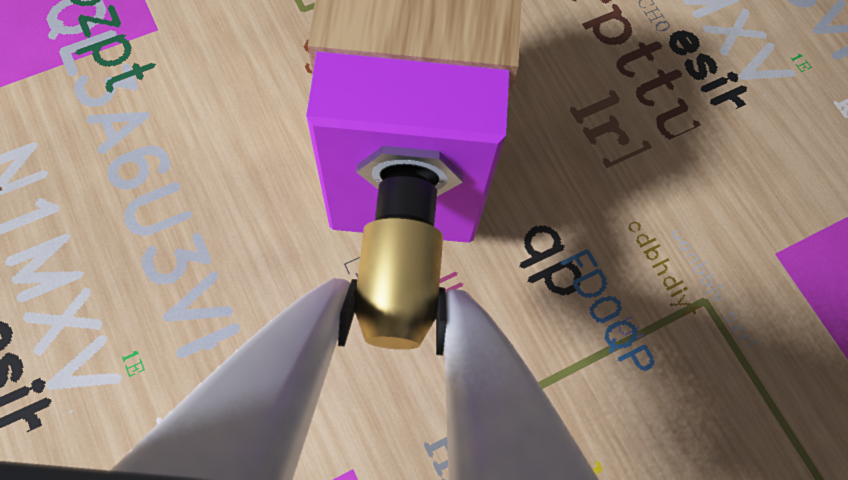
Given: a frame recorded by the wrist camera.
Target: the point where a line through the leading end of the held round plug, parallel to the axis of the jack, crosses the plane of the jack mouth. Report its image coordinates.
(409, 175)

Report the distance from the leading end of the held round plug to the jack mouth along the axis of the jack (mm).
1.6 mm

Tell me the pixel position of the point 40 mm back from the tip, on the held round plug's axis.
(392, 340)

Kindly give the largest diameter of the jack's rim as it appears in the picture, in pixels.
60 px

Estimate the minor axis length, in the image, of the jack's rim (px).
26 px

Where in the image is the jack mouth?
(409, 177)

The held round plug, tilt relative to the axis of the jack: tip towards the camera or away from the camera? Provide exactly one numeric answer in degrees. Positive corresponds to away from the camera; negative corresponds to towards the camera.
0

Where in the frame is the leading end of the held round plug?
(408, 181)

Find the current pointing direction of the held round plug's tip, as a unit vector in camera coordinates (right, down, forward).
[0.08, -0.93, 0.36]

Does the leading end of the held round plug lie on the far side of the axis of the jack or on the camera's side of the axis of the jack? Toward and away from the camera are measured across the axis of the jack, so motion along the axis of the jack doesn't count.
Camera's side

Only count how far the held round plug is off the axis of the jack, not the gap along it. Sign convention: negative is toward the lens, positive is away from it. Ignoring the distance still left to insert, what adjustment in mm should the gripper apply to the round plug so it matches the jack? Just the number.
1.1
